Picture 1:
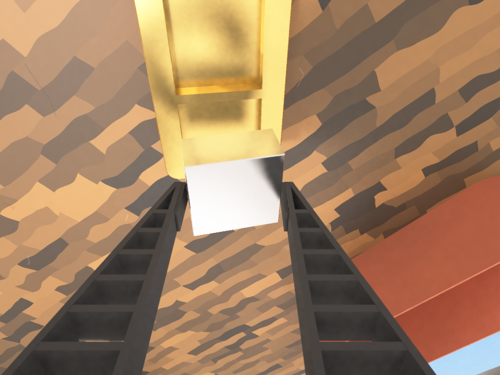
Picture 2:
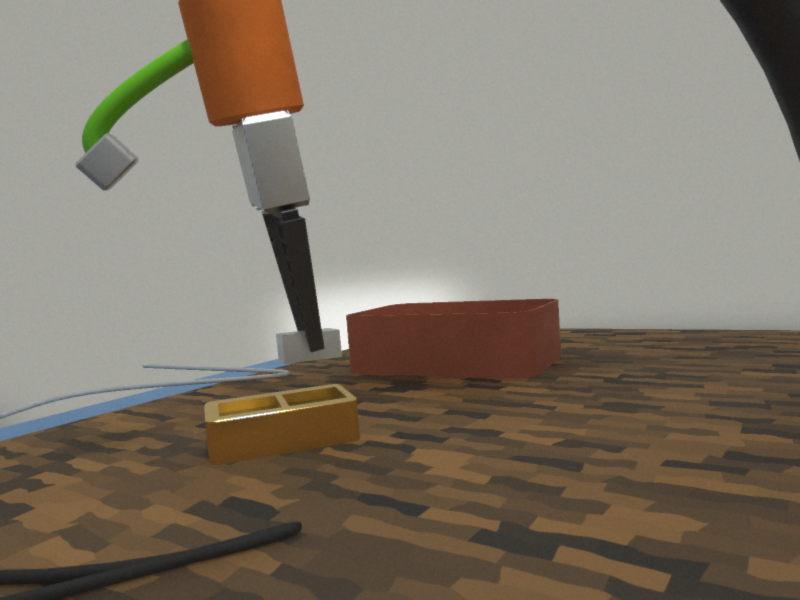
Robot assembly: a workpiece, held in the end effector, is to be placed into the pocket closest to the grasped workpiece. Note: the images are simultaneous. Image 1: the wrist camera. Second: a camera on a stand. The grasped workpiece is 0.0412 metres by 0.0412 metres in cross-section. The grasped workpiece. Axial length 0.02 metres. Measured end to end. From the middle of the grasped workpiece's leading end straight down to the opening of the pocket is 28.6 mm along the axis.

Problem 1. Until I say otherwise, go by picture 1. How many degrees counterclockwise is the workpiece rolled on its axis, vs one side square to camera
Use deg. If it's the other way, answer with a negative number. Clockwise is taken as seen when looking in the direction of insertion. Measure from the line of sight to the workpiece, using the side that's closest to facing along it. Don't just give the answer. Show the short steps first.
Across its leading end, its midline runs from [184, 175] to [269, 164]
Square to the camera, that would run from [186, 181] to [269, 157]
So it's rolled about 11° clockwise
Final answer: -11
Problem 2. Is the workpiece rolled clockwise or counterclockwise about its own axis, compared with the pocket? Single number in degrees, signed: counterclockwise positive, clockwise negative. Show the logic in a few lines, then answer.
Across its leading end, its midline runs from [184, 175] to [269, 164]
Matched to the pocket, that would run from [184, 175] to [269, 163]
So it's rolled about 0°
Final answer: 0
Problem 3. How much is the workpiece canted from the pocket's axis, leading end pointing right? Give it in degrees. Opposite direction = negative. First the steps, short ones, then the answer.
Leading end at [228, 169]
20 mm back along its center line: [236, 197]
If it were straight, that would be at [233, 198]
The difference has a component of 3.0 px right
At about 2.28 px/mm, that's 3.0 / 2.28 = 1.3 mm
Its rear end leans asin(1.3 / 20) = 4° that way, so its leading end points left
Final answer: -4
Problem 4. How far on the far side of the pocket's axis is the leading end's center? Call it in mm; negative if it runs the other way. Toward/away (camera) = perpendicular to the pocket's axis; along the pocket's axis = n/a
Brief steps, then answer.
Picture 1: leading end at [228, 169], pocket at [222, 136]
Picture 2: leading end at [309, 358], pocket at [313, 395]
Let g be the gap along the axis, d the offset away from picture 1's camera, and s the offset to the right in picture 1
s ≈ 0.1 mm
In picture 1 it looks 15.7 mm out along the axis: 0.56 g + 0.83 d = 15.7
In picture 2 it looks 27.9 mm out along the axis: 0.98 g + 0.06 d + 0.21 s = 27.9
Solving: g = 28.5 mm, d = -0.3 mm
Final answer: -0.3
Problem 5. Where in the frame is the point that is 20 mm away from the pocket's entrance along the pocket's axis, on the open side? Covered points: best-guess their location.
[226, 159]
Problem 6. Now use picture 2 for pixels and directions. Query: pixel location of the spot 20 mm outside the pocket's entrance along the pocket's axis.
[311, 369]
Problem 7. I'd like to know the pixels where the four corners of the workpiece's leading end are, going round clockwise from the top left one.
[278, 359], [331, 353], [342, 356], [285, 364]
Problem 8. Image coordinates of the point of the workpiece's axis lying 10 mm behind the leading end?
[308, 345]
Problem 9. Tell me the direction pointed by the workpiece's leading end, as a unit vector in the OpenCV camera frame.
[0.10, 1.00, 0.01]
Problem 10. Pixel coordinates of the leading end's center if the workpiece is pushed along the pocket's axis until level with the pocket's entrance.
[312, 396]
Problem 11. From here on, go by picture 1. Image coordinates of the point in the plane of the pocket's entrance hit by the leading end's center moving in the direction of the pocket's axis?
[221, 136]
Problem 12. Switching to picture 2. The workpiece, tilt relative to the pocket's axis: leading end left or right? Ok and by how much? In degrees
Right, 1 degree
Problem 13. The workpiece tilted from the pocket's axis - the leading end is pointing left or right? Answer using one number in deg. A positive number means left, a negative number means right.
-1
